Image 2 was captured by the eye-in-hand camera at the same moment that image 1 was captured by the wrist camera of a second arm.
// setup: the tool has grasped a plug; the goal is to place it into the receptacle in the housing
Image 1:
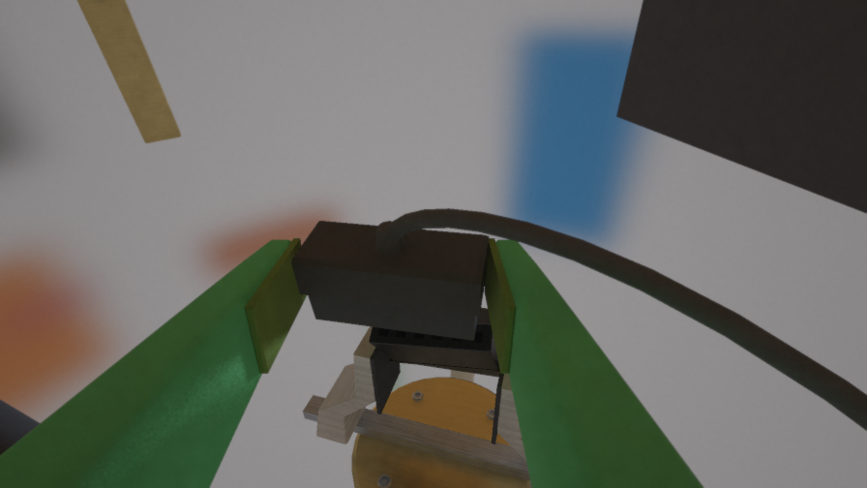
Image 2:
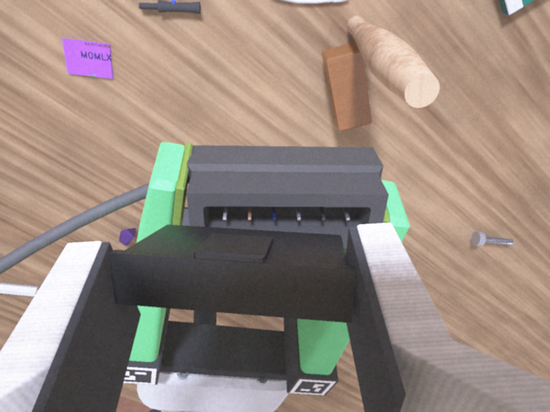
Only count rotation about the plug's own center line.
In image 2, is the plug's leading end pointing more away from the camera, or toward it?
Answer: Away
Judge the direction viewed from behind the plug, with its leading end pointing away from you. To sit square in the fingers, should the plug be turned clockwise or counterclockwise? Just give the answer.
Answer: Counterclockwise
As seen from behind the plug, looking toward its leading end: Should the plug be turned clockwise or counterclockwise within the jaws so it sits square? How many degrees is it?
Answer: Counterclockwise, 6 degrees
